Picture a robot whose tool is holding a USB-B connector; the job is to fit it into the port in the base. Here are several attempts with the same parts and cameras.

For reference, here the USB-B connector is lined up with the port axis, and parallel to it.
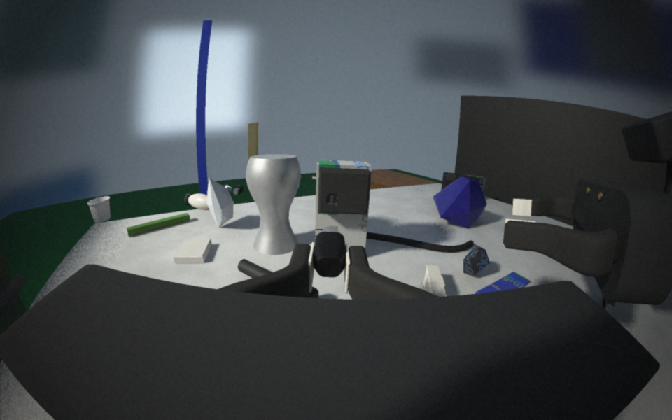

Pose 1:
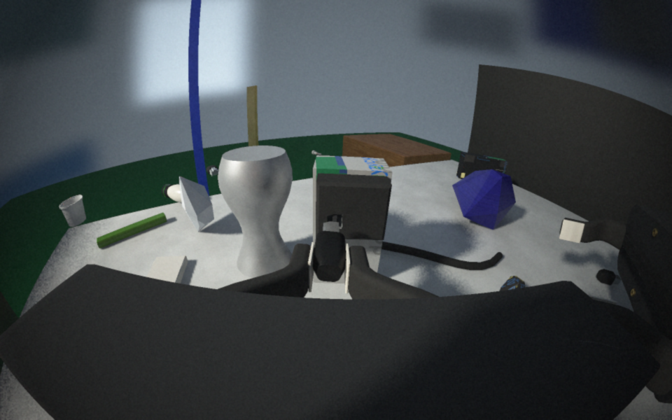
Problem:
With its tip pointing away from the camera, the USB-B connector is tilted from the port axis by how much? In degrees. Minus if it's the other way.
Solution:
0
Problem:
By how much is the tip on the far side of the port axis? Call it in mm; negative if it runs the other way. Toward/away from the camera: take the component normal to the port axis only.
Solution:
-0.4
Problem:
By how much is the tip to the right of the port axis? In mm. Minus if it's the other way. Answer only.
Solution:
-2.0
